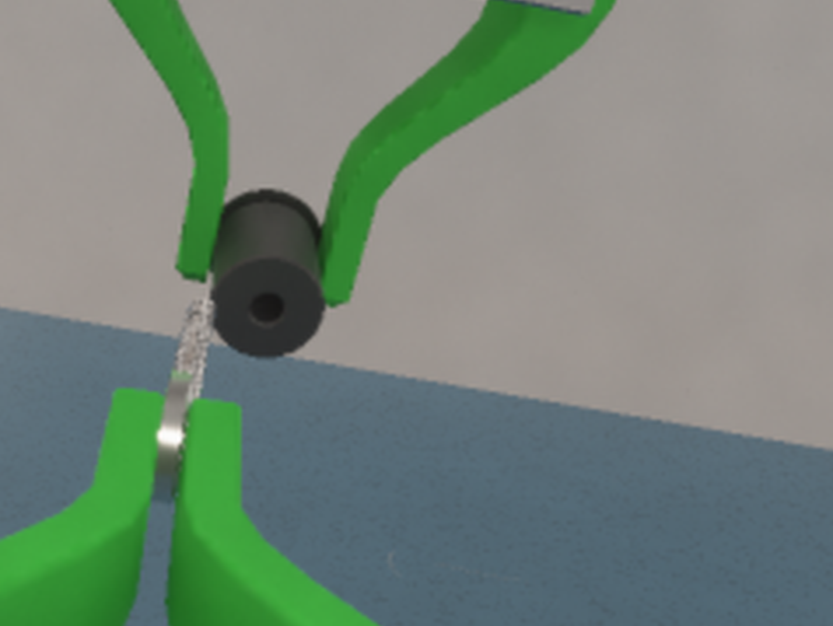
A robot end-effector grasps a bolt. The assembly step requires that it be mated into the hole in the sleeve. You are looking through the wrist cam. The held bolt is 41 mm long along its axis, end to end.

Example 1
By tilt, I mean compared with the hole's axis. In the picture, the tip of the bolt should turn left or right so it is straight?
left
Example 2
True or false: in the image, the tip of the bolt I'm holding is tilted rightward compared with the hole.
True
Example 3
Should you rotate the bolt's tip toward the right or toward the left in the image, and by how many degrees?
Toward the left, 3°
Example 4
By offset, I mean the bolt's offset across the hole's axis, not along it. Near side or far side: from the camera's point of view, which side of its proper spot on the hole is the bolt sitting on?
Near side
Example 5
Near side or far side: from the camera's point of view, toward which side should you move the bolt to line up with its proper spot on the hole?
Far side
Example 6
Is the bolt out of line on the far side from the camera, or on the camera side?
On the camera side, 1.0 mm.
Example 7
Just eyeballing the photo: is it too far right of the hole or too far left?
It's too far left.
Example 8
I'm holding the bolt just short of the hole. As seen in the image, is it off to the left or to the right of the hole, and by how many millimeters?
To the left, 9.1 mm
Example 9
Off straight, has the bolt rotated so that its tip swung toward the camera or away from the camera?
Away from the camera
